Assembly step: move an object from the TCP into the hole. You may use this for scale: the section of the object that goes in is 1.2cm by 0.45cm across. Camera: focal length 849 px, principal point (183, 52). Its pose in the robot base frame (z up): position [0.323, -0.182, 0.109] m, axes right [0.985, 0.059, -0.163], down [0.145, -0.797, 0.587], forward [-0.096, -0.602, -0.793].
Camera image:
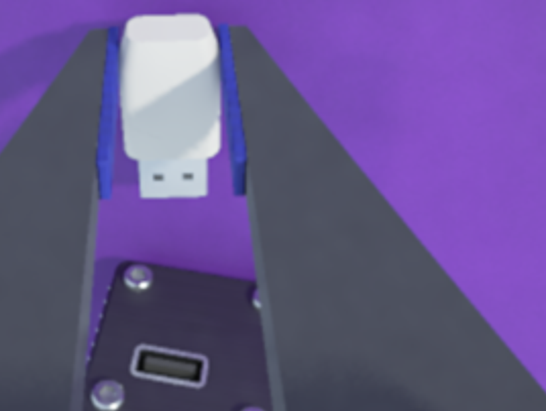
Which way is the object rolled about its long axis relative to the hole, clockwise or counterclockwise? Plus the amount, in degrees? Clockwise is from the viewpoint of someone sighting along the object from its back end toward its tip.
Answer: Counterclockwise, 11 degrees
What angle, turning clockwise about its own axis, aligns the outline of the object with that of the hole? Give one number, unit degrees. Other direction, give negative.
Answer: 11
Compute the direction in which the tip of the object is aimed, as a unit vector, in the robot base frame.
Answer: [0.06, -1.00, -0.08]
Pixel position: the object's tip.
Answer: (173, 188)
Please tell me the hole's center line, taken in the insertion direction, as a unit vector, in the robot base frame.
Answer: [0.00, -1.00, 0.00]
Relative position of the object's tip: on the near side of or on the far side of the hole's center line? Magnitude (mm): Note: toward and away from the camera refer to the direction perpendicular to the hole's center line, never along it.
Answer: Far side, 17 mm
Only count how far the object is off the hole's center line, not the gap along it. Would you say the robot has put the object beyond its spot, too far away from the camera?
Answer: Yes
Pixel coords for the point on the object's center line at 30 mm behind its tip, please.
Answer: (169, 68)
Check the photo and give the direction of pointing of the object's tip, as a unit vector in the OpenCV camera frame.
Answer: [0.02, 0.76, 0.65]
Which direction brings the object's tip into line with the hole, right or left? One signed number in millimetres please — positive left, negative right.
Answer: -2
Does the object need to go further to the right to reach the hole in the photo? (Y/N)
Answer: Y
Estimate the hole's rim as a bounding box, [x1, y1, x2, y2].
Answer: [134, 347, 204, 384]
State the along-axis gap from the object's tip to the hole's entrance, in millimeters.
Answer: 30 mm
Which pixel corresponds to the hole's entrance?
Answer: (169, 365)
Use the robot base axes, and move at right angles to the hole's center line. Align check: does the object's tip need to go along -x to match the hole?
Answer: No
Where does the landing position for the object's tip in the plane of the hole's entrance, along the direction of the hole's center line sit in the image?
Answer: (166, 290)
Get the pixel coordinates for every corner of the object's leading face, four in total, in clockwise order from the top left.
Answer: (141, 179), (205, 177), (206, 196), (141, 198)
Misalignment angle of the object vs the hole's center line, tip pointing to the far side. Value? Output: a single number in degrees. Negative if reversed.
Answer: 4
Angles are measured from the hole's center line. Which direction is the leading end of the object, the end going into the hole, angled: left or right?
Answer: right
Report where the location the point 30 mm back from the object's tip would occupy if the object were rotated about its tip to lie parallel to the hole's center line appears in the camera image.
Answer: (183, 60)
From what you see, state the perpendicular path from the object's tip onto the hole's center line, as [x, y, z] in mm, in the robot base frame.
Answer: [3.8, 0.0, 17.0]
